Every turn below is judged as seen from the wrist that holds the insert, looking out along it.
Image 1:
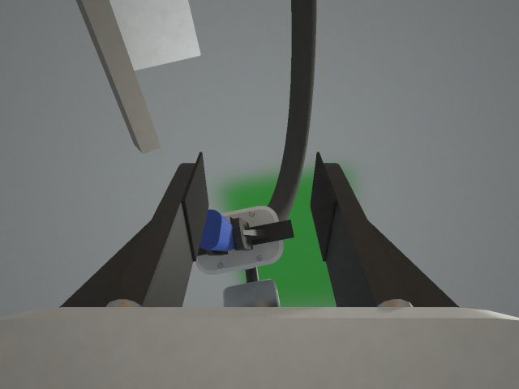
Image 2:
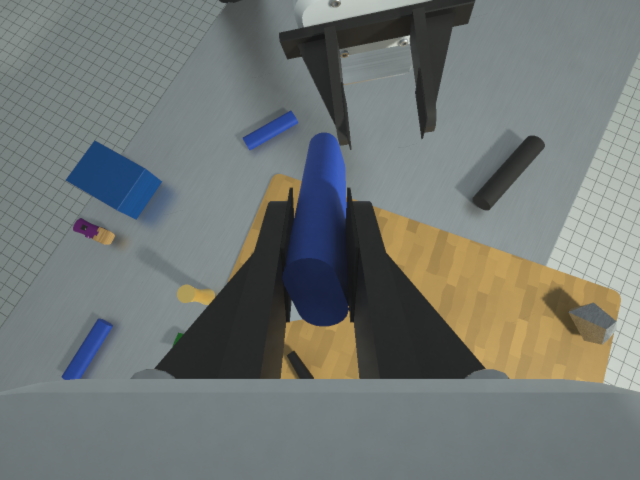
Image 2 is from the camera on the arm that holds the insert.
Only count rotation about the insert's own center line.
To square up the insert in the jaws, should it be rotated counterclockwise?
No
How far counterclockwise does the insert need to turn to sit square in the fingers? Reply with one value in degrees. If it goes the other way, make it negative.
-18
